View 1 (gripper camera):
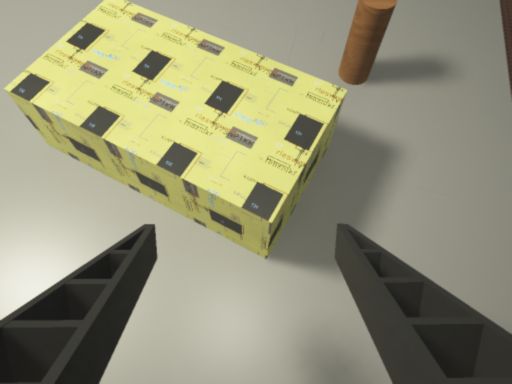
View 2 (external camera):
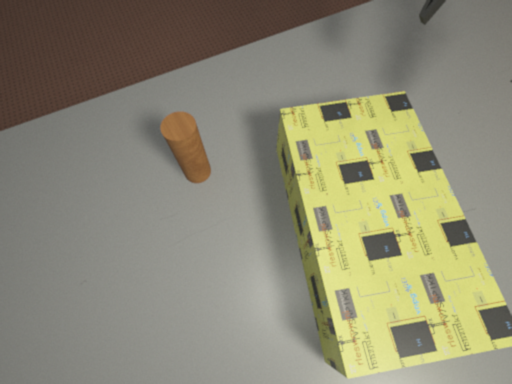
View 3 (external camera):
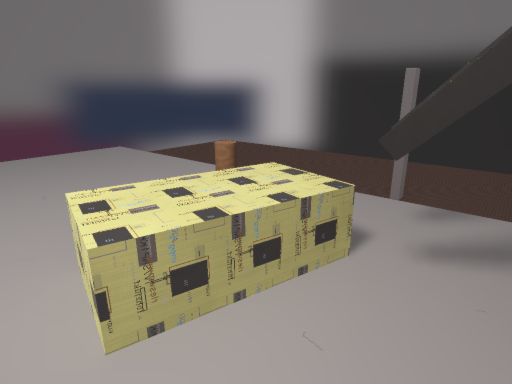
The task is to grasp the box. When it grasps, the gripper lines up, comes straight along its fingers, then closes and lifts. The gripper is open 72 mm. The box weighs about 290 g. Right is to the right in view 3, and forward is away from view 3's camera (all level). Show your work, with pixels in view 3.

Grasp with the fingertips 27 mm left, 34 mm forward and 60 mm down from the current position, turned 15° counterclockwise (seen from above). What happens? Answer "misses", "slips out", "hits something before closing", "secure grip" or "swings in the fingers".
Open fingertips: (335, 226) and (332, 196)
Their height above the table: 36 mm
Way in: clear.
The fingers overlap it by 26 mm from their tips.
They meet a corner or a slope.
That's too steep for friction to hold.
Answer: slips out
